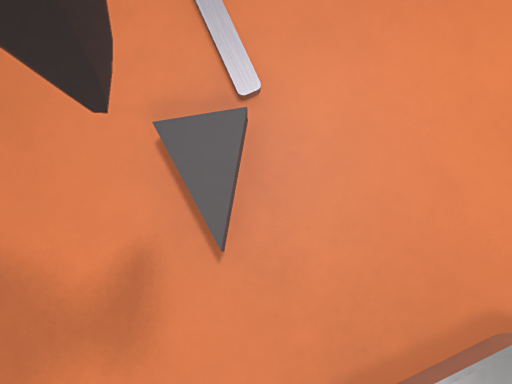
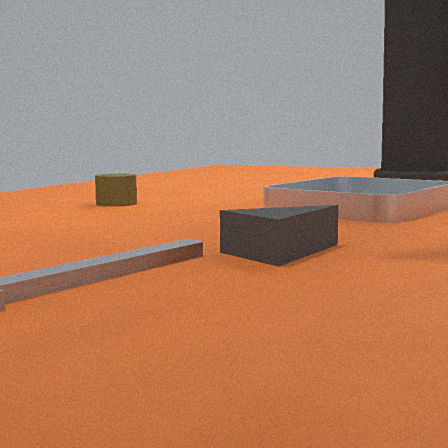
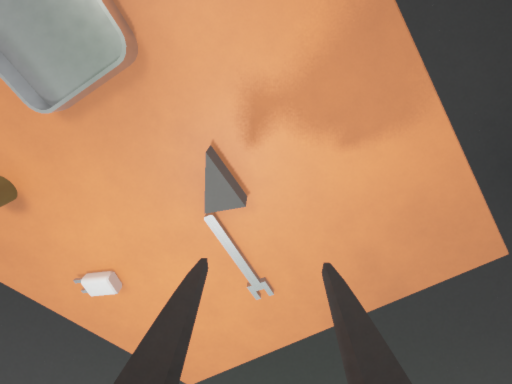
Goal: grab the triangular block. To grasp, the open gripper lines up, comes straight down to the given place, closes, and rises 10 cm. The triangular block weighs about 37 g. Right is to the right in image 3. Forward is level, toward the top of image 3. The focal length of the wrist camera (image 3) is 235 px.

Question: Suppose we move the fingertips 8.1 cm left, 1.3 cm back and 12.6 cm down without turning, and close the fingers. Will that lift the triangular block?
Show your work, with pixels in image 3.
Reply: Open fingertips: (162, 187) and (225, 188)
Their height above the table: 1.0 cm
Way in: a finger hits the triangular block at (225, 198).
Answer: No
